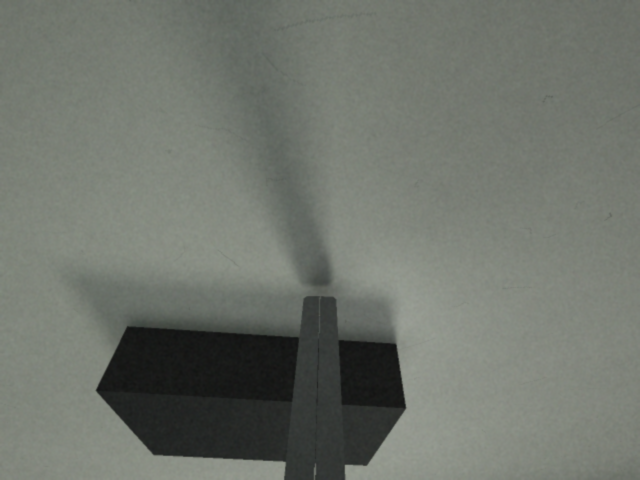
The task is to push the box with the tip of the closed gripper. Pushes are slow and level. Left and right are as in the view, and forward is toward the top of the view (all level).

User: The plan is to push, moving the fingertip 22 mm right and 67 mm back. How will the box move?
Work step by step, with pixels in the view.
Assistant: The push goes from (319, 301) to (361, 379).
In the view, it goes mostly down.
The center of mass is at (262, 405). Projected to the push's height, it's at (265, 387).
The push's line passes right of the center of mass.
Pushing down, right of the center of mass, turns it clockwise.
Answer: It slides, and turns clockwise by about 25° (seen from above).
